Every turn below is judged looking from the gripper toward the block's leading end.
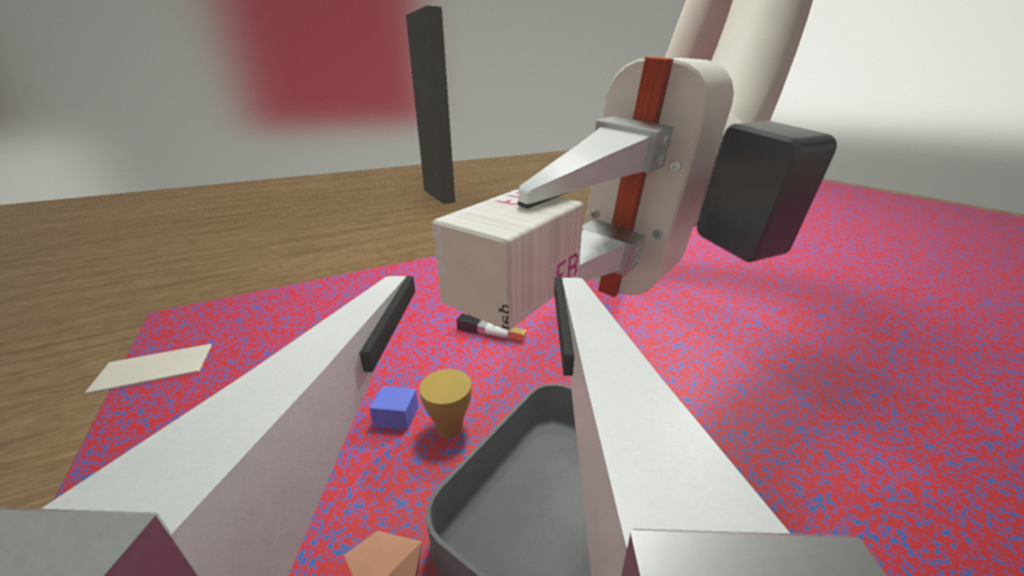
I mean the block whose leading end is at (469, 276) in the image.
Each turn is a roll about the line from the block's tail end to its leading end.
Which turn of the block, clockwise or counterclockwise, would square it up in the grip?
counterclockwise
